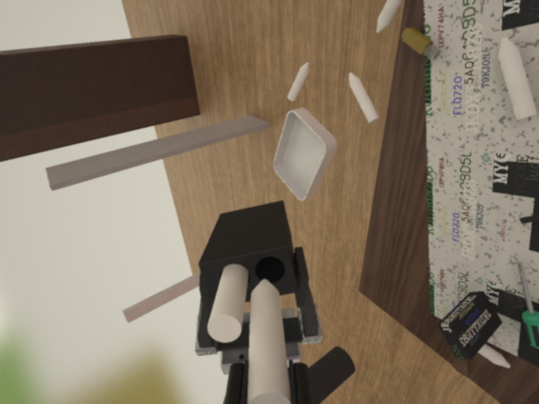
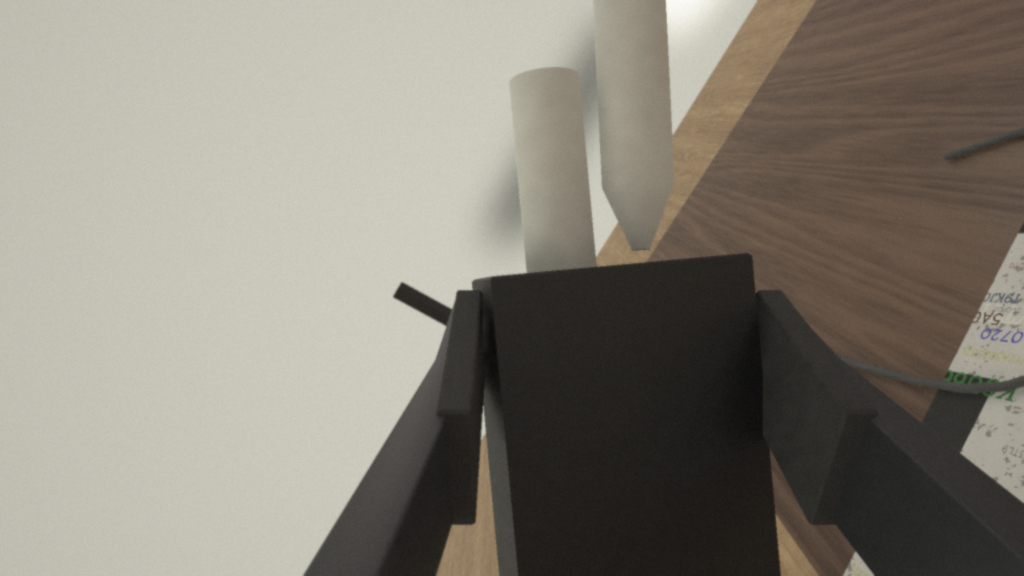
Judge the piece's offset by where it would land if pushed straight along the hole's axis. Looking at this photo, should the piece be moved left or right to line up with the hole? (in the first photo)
It should be moved right.

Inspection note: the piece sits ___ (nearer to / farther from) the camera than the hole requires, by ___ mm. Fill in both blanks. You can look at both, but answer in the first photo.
Farther from, 6 mm

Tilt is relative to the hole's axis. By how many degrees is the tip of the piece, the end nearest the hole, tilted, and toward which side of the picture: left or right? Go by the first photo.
3° to the left

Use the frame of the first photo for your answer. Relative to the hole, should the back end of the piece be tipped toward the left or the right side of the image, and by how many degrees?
Toward the left side, 3 degrees

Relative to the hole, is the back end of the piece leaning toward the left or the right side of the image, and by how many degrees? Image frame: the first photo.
Toward the right side, 3 degrees
